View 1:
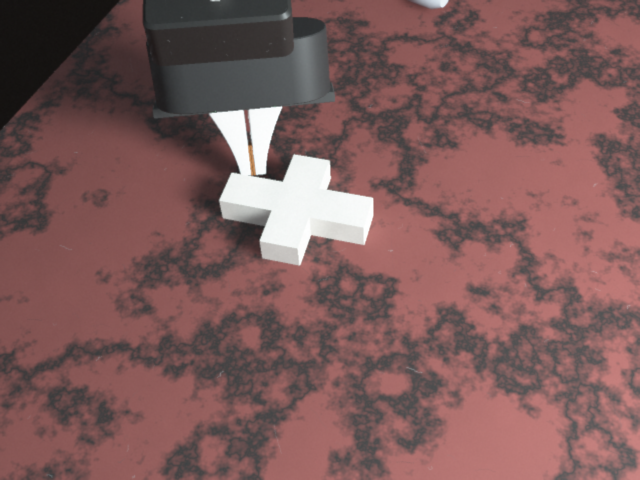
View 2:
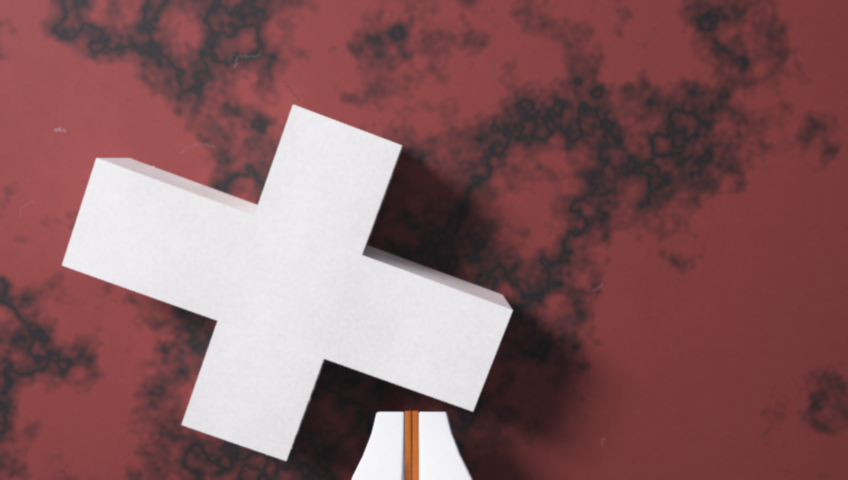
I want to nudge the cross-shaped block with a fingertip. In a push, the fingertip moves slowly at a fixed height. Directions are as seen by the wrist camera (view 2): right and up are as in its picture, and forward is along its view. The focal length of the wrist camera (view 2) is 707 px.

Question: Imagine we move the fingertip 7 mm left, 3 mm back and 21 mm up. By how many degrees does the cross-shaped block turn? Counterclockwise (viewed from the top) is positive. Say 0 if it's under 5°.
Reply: 15
